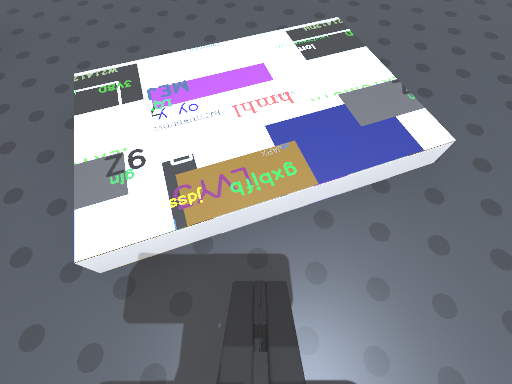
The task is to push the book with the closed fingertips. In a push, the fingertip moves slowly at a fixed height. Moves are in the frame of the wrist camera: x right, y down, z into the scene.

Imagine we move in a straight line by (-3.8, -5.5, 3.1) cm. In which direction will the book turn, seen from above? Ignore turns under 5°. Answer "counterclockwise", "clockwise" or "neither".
clockwise

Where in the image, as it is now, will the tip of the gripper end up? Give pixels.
(192, 173)

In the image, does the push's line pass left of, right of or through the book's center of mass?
Left of it

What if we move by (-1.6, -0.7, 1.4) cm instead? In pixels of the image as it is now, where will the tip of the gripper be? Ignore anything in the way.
(226, 266)
